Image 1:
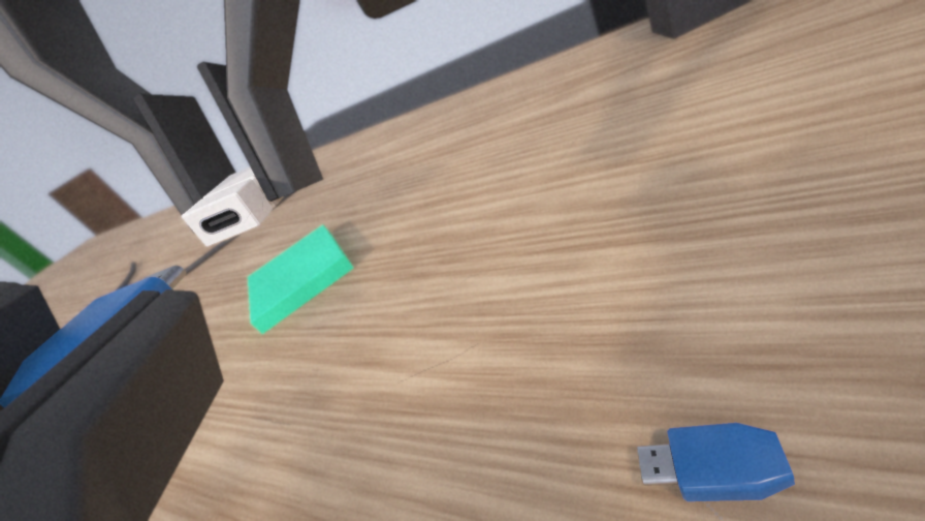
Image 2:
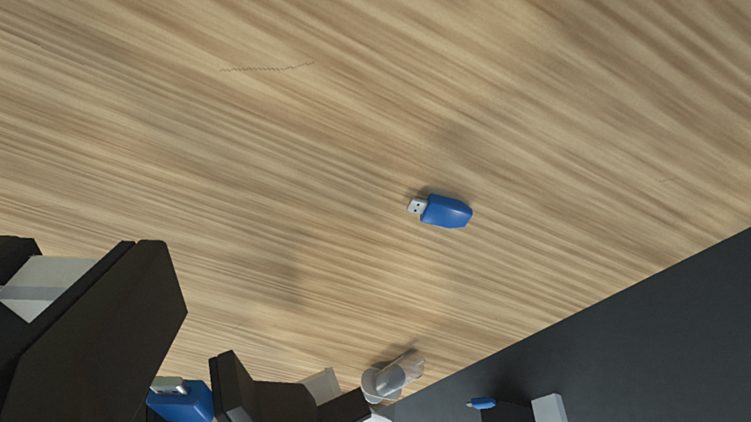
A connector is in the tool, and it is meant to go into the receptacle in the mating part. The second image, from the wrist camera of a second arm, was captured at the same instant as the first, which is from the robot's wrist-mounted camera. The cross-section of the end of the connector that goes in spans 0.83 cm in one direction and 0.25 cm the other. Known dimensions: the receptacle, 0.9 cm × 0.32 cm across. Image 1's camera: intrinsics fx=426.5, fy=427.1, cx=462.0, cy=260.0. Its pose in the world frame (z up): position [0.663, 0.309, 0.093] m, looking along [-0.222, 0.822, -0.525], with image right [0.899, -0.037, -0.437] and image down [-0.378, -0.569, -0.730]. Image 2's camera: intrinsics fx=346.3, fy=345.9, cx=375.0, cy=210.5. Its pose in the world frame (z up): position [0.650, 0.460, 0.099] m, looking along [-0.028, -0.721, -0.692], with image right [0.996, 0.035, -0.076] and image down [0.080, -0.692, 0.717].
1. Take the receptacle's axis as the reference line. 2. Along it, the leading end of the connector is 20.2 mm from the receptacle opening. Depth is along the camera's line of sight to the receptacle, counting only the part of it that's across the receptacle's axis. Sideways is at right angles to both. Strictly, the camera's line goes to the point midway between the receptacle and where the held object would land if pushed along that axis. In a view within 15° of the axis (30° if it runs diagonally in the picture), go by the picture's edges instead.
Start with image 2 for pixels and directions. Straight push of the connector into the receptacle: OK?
Yes. It's lined up and straight, so push it straight in.
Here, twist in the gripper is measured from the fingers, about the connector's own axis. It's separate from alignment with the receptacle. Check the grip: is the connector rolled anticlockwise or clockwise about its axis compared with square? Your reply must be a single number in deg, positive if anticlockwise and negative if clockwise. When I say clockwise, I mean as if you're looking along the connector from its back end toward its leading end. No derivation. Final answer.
25
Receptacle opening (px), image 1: (220, 221)
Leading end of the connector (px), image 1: (165, 276)
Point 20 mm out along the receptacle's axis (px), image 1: (166, 275)
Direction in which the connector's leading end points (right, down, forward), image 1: [-0.02, -0.54, 0.84]
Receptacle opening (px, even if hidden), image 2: (126, 342)
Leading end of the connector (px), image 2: (164, 381)
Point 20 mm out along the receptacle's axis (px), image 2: (164, 380)
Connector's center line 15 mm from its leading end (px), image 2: (185, 402)
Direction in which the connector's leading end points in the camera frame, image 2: [0.04, -0.72, -0.69]
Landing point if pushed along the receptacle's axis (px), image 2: (126, 342)
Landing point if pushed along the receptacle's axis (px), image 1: (220, 221)
